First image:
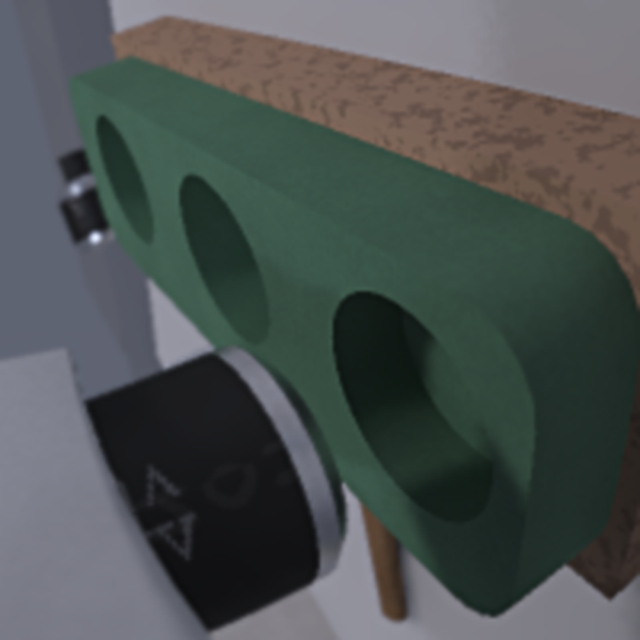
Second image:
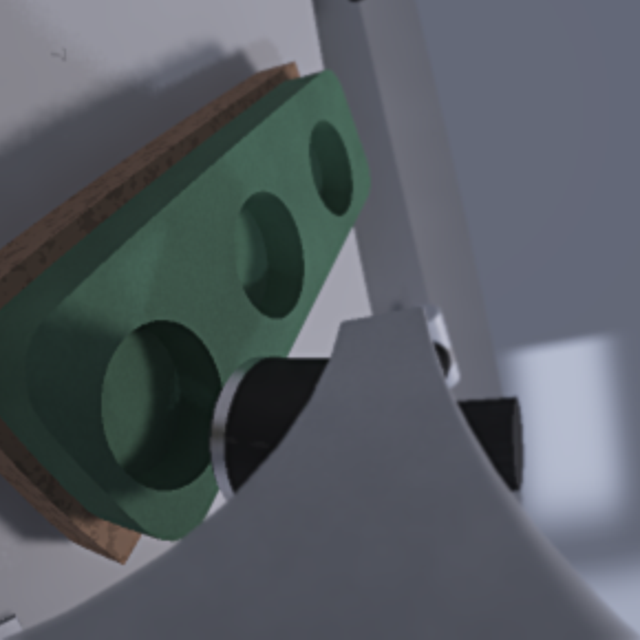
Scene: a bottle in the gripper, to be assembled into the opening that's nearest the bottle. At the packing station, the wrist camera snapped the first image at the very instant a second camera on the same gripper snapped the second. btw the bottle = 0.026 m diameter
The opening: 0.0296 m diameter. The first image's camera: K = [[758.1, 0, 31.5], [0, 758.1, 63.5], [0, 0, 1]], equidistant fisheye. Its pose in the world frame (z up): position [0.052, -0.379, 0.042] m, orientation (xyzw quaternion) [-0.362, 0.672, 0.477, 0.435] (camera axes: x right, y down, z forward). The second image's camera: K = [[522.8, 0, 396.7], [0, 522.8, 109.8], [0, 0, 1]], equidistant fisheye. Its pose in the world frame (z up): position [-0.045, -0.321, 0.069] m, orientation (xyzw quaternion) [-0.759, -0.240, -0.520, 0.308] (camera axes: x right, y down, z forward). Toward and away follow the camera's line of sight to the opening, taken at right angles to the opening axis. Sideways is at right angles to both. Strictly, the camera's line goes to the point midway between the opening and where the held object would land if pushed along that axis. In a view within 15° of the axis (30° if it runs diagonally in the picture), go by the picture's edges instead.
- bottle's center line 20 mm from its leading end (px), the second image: [376, 446]
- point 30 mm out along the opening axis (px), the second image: [331, 417]
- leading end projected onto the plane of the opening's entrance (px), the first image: [409, 385]

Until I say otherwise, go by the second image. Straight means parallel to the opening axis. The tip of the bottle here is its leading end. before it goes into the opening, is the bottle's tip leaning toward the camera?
yes

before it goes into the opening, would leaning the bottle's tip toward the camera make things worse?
yes
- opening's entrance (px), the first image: [404, 410]
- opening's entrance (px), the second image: [169, 406]
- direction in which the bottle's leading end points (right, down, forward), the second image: [-0.95, 0.17, 0.26]
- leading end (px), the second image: [252, 436]
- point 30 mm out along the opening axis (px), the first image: [154, 541]
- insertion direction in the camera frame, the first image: [0.93, -0.33, 0.17]
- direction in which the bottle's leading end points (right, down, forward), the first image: [0.94, -0.28, 0.18]

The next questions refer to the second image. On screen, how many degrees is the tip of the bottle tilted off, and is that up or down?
2°, up
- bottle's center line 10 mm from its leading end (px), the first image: [196, 496]
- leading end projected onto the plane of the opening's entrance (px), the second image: [180, 427]

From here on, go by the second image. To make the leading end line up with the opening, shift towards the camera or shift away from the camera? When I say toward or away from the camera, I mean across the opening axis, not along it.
towards

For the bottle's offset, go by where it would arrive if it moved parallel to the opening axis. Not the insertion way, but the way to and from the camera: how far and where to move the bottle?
2.9 mm closer to the camera
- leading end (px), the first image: [288, 454]
